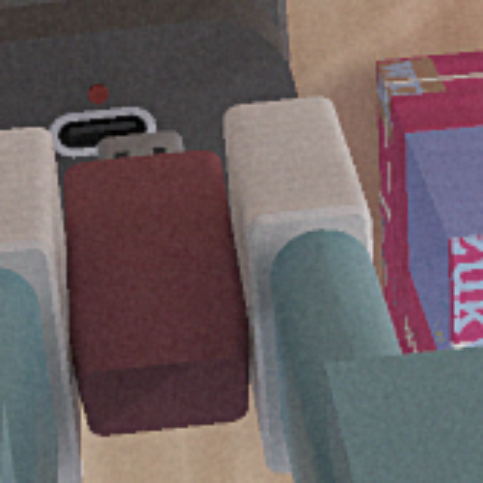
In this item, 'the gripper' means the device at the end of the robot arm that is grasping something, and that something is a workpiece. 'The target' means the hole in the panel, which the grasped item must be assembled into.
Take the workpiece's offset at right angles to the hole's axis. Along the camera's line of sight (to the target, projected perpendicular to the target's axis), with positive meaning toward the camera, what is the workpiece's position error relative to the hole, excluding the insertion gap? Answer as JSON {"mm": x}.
{"mm": 0.8}
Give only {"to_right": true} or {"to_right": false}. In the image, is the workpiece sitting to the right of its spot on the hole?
{"to_right": true}
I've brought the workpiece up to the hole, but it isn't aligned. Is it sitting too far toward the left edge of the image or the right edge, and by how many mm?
The right edge, 3.5 mm
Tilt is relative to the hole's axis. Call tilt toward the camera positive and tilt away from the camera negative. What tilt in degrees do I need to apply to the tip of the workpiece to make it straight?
-6°
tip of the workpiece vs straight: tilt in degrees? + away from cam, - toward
-6°
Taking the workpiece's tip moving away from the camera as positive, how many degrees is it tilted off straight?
-6°
